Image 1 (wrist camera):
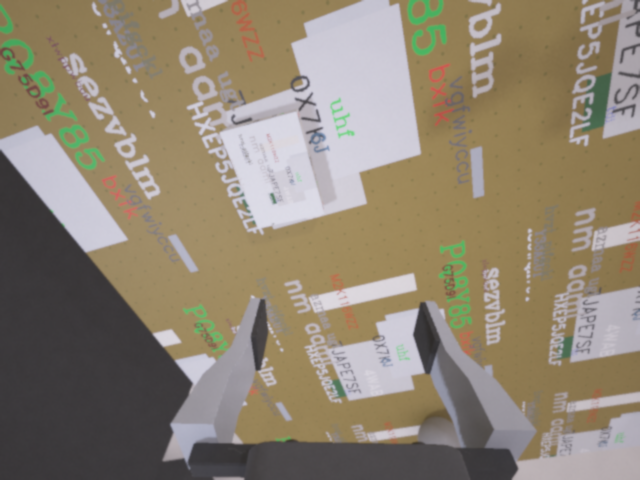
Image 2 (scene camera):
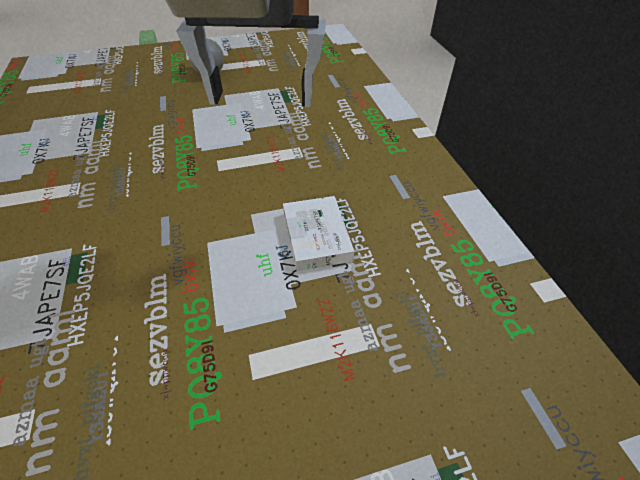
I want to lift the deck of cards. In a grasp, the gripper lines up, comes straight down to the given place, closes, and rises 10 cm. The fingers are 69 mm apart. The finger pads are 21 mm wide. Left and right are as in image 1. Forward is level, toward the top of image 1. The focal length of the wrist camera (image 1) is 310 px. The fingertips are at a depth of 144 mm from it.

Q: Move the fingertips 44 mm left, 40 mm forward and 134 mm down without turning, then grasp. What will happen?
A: A finger hits the deck of cards on the way in.

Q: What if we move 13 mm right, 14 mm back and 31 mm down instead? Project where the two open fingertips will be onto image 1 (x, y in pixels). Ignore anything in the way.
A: [300, 294] and [420, 296]

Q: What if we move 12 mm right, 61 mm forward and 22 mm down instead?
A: [290, 172] and [454, 174]
